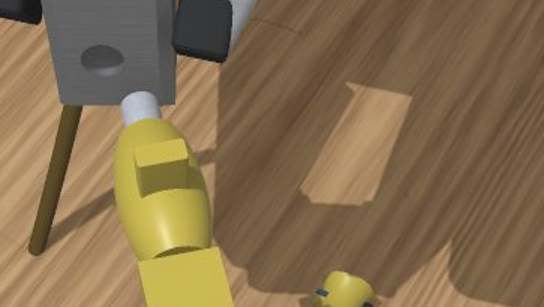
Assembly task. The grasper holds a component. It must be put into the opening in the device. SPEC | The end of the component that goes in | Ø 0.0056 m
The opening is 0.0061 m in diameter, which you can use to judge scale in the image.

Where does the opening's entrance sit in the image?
[102, 60]
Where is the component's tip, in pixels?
[138, 103]
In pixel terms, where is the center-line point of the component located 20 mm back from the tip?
[166, 216]
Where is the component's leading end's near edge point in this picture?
[139, 90]
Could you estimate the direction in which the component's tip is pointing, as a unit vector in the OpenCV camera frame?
[-0.22, -0.89, 0.41]
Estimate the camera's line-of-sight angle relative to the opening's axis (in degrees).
48
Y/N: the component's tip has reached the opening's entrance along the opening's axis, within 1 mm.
yes
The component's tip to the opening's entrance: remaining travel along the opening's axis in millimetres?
0.7 mm
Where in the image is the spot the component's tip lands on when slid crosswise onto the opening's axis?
[102, 64]
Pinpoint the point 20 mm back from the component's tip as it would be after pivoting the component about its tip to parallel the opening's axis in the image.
[134, 219]
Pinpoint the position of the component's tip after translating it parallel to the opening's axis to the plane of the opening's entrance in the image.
[139, 99]
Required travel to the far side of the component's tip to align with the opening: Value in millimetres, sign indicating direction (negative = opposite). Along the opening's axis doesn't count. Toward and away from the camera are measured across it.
-7.6
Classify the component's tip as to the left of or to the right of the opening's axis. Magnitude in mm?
5.4 mm right
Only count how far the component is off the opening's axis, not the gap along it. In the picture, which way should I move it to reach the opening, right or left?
left
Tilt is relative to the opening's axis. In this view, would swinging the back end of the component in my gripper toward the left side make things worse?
No
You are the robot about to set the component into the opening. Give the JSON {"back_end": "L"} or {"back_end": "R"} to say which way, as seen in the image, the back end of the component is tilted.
{"back_end": "R"}
